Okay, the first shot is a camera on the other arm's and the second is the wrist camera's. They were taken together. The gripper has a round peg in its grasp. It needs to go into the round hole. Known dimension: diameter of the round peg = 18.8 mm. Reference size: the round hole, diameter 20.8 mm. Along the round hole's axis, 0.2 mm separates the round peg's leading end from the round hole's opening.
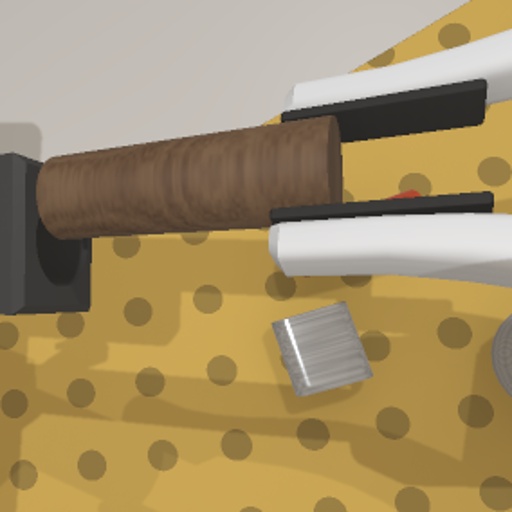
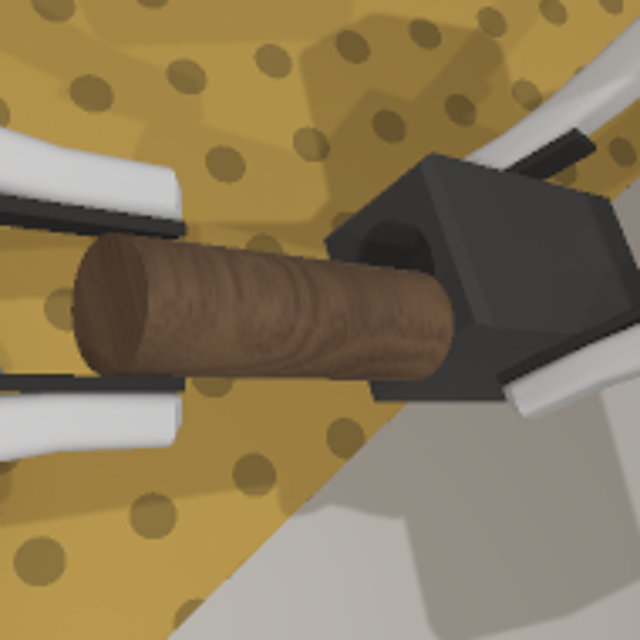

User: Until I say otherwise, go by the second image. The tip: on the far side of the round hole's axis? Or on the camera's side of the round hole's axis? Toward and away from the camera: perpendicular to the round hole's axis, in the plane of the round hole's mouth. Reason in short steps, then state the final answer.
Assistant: The second image: tip at (411, 326), round hole at (390, 278)
The first image: tip at (61, 198), round hole at (63, 242)
Let g be the gap along the axis, d the offset away from the second image's camera, and s the offset downward in the second image
s ≈ 7.9 mm
In the second image it looks -4.6 mm out along the axis: 0.7 g + 0.71 d - 0.02 s = -4.6
In the first image it looks -10.1 mm across the axis (down is positive): 0.62 d - 0.79 s = -10.1
Solving: g = 0.0 mm, d = -6.2 mm
Answer: camera's side
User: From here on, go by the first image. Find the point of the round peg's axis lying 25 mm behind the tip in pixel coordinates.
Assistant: (161, 188)
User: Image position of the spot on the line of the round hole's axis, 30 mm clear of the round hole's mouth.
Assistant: (185, 236)
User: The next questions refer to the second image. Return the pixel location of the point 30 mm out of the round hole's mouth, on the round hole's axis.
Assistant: (255, 262)
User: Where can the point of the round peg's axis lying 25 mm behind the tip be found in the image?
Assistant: (301, 318)
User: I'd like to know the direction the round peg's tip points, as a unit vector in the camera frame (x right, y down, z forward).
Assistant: [0.68, 0.02, 0.73]
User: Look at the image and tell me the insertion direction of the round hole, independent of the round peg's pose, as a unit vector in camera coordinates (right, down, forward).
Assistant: [0.68, 0.02, 0.73]
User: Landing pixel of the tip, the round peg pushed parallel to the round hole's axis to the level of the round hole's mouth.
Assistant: (412, 326)
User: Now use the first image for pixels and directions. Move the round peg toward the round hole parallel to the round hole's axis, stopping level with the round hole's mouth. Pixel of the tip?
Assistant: (60, 198)
